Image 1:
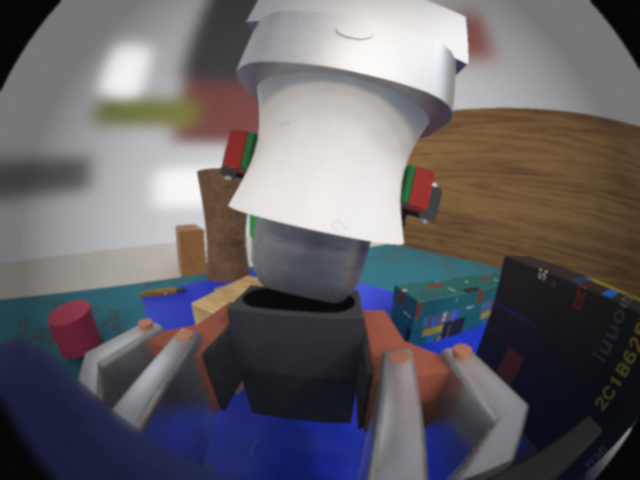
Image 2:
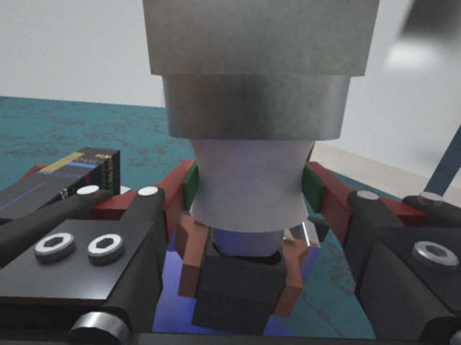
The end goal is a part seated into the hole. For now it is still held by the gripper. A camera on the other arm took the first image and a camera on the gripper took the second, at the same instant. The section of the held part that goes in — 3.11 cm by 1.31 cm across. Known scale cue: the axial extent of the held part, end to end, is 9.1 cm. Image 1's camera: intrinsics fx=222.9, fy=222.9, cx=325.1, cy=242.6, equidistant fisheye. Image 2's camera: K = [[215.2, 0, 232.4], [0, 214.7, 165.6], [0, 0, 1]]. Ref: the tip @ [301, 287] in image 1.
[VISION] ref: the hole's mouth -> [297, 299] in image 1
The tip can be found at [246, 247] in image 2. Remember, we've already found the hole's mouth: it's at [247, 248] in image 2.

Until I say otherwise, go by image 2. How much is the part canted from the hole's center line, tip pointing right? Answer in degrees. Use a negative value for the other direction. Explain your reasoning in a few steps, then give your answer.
Tip at [246, 247]
50 mm back along its center line: [251, 136]
If it were straight, that would be at [279, 140]
The difference has a component of 28.1 px left
At about 2.77 px/mm, that's 28.1 / 2.77 = 10.1 mm
Its tail end leans asin(10.1 / 50) = 12° that way, so its tip points right
Answer: 12

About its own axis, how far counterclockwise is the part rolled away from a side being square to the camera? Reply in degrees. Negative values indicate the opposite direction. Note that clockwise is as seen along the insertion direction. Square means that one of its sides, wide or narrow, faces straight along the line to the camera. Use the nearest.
4

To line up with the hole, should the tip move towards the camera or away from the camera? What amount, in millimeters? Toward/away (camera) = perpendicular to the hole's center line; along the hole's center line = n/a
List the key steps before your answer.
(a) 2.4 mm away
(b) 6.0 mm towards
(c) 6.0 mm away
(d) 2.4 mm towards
Image 2: tip at [246, 247], hole at [247, 248]
Image 1: tip at [301, 287], hole at [297, 299]
Let g be the gap along the axis, d the offset away from image 2's camera, and s the offset to the right in image 2
s ≈ -0.3 mm
In image 2 it looks 0.6 mm out along the axis: 0.76 g + 0.64 d = 0.6
In image 1 it looks 3.4 mm out along the axis: 0.91 g - 0.39 d + 0.17 s = 3.4
Solving: g = 2.8 mm, d = -2.4 mm
Answer: a
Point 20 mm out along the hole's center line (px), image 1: [295, 227]
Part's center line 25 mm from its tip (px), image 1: [319, 199]
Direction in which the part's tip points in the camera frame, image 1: [-0.22, 0.96, 0.20]
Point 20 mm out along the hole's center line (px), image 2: [258, 212]
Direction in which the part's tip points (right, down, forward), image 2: [-0.01, 0.94, 0.35]
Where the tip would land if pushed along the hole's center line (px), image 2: [245, 252]
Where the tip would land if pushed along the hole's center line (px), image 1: [301, 296]

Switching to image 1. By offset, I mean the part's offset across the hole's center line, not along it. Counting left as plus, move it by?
1.2 mm

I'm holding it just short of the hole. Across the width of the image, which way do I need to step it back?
To the left.

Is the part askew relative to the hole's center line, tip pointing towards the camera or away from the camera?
Away

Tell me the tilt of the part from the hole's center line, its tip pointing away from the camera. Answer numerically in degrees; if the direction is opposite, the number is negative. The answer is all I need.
3
